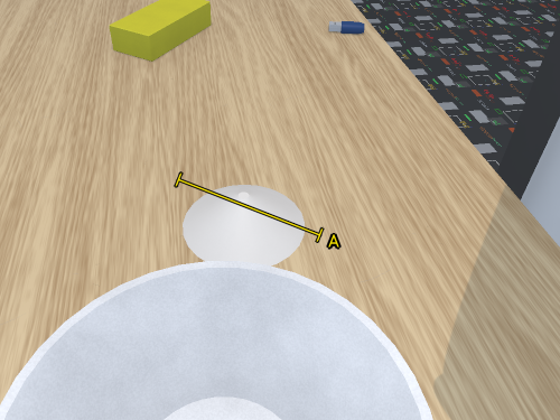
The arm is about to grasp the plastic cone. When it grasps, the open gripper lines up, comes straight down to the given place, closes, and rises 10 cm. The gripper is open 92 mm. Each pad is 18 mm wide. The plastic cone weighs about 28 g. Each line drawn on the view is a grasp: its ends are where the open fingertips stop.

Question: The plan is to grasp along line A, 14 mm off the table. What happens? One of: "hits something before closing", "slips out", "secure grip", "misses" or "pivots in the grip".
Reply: slips out
